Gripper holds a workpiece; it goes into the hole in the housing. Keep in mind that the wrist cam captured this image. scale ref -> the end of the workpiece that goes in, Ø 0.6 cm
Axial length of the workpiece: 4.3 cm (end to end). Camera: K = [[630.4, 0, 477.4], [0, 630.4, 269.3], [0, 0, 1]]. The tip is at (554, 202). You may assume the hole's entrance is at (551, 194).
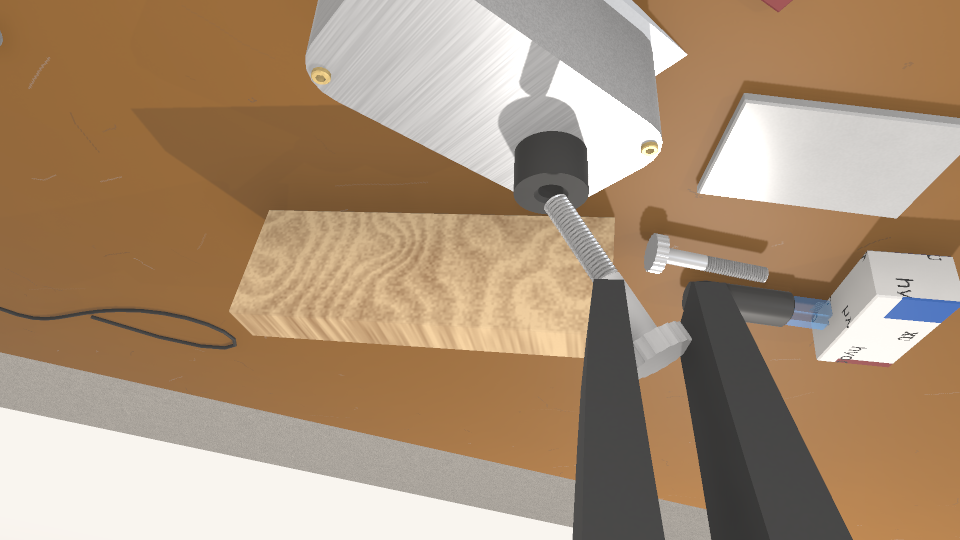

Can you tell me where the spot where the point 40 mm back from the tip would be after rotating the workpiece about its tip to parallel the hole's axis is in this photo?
(556, 370)

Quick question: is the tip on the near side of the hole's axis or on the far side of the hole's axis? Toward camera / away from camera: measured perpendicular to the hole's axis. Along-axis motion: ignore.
Near side

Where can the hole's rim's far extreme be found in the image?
(551, 201)

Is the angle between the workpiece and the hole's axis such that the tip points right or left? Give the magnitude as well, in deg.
Left, 29 degrees

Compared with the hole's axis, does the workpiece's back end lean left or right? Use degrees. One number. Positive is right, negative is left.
29

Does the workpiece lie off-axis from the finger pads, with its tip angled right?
No

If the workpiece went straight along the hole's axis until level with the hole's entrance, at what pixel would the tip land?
(554, 181)

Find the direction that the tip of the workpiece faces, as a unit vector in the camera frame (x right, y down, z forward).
[-0.44, -0.77, 0.46]

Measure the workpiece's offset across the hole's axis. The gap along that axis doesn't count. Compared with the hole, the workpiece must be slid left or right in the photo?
Left

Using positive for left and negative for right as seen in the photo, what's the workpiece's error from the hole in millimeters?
-0.9 mm

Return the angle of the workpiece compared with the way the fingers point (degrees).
34 degrees

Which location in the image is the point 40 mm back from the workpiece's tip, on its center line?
(653, 347)

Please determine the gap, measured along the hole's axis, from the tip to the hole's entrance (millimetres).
5.7 mm

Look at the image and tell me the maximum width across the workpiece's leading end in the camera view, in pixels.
25 px

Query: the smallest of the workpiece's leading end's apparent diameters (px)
12 px

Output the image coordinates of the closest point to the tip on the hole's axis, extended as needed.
(551, 214)

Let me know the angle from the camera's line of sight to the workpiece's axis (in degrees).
61 degrees
